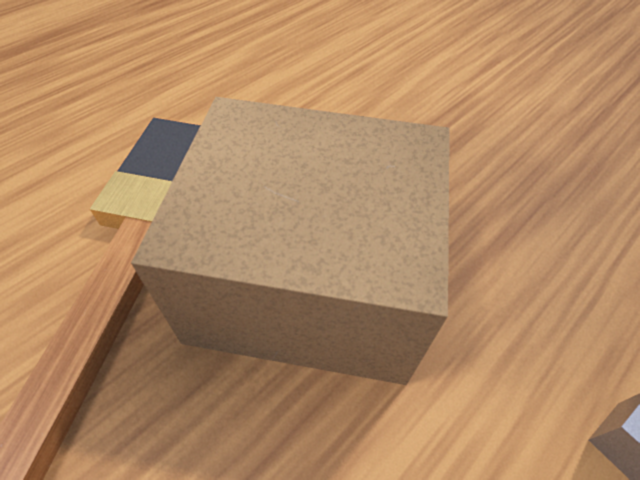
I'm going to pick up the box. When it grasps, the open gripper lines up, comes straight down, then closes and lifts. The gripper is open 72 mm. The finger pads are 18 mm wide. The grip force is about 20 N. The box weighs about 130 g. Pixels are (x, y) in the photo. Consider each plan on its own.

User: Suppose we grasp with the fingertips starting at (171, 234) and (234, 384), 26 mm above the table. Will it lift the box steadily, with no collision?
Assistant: No

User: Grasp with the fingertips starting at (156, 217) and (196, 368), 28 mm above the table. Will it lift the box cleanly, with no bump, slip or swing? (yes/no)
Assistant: no
